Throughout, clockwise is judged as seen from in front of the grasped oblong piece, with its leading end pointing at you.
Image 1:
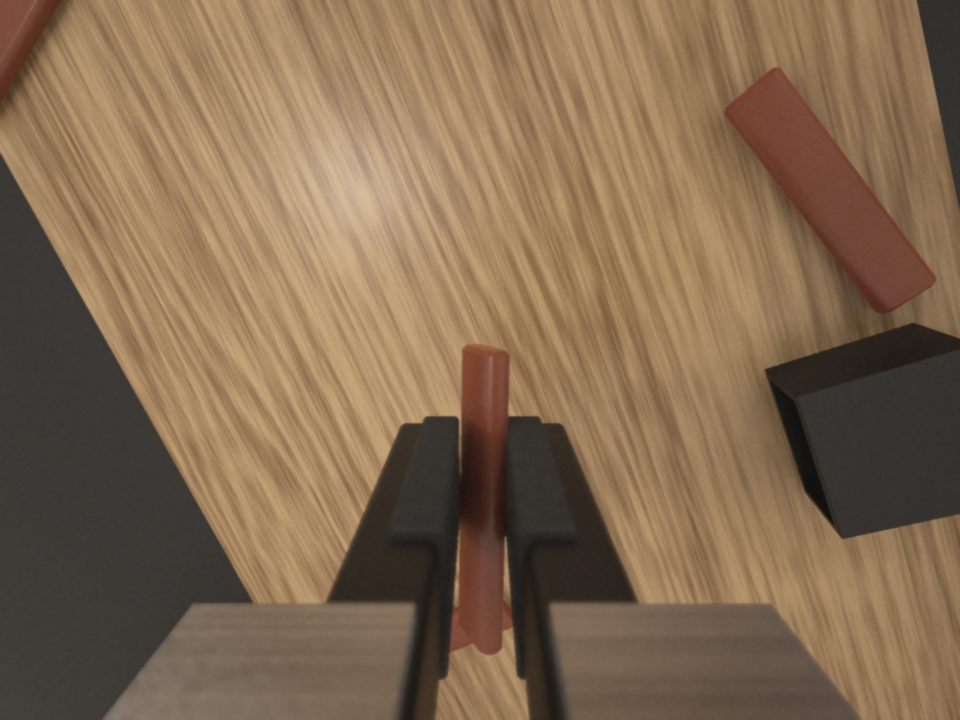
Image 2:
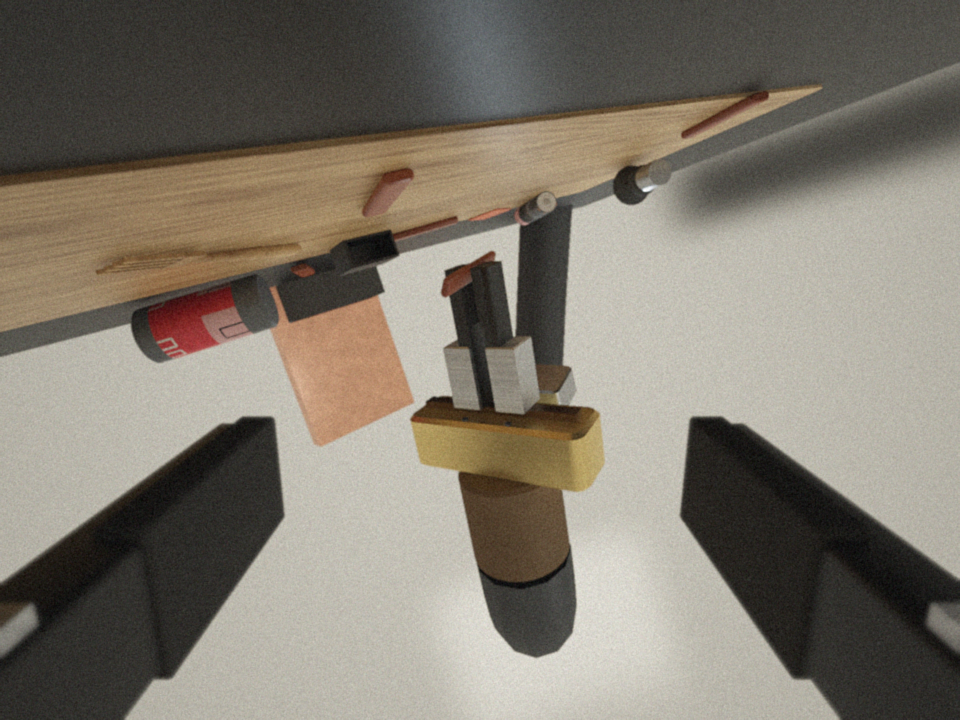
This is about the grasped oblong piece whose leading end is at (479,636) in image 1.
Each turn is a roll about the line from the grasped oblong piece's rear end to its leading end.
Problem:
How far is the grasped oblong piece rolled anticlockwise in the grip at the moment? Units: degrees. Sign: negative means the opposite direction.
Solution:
-29
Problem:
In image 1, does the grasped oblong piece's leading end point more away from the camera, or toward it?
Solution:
Away
